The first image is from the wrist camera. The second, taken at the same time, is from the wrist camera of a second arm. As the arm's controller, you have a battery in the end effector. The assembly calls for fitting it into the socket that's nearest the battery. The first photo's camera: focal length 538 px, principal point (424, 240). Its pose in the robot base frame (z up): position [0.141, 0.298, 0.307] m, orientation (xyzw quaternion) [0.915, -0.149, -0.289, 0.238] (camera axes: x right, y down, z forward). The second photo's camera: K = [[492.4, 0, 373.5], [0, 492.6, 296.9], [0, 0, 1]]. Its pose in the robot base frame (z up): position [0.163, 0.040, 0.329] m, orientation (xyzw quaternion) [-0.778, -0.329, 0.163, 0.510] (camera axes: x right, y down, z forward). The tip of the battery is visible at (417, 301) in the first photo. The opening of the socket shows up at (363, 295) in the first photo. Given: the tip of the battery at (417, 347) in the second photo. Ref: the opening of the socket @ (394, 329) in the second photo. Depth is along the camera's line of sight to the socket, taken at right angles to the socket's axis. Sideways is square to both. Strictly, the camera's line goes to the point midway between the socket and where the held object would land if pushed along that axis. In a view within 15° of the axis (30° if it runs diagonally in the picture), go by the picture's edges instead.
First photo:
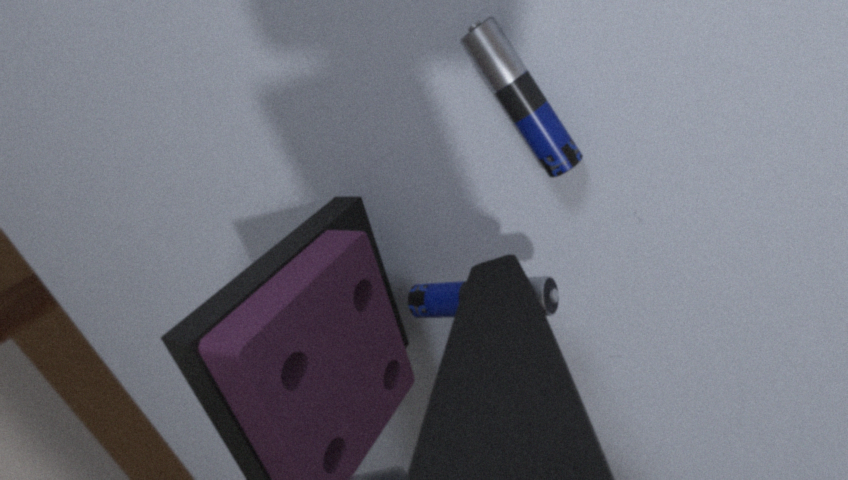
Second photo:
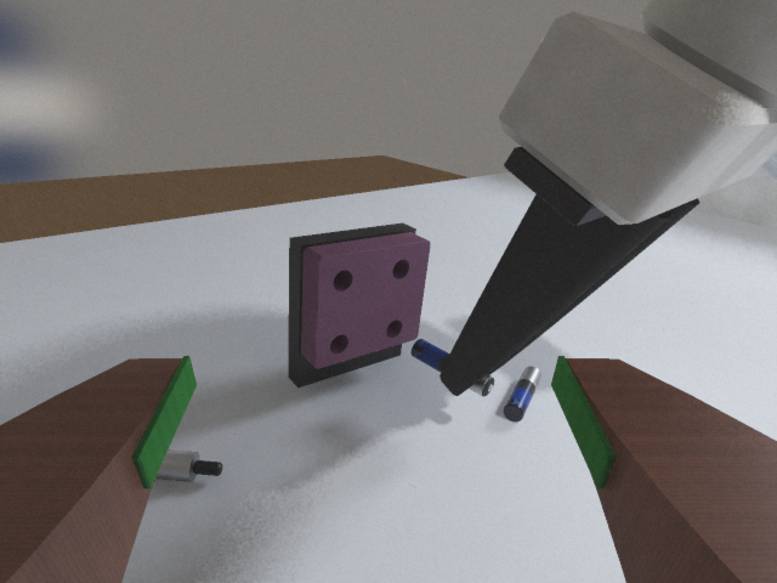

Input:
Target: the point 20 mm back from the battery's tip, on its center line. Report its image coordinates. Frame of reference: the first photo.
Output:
(472, 298)

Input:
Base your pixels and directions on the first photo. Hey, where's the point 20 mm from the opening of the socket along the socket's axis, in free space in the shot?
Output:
(415, 302)

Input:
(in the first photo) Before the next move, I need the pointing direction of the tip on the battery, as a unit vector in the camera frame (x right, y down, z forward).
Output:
[-0.81, 0.10, 0.58]

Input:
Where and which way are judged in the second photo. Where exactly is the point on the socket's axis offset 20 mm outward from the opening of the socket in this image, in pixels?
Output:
(417, 345)

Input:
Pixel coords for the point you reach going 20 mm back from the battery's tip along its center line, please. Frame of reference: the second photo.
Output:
(447, 364)

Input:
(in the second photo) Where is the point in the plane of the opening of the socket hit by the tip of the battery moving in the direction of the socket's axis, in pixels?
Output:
(393, 330)

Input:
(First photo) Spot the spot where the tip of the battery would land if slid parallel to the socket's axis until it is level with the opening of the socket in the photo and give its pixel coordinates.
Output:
(365, 294)

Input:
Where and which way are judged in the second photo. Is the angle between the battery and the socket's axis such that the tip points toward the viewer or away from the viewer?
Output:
Toward

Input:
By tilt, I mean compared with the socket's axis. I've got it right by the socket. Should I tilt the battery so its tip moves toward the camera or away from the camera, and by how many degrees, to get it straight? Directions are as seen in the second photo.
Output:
Tip away from the camera, 7°

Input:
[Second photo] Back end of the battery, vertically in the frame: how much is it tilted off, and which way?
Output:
6°, up
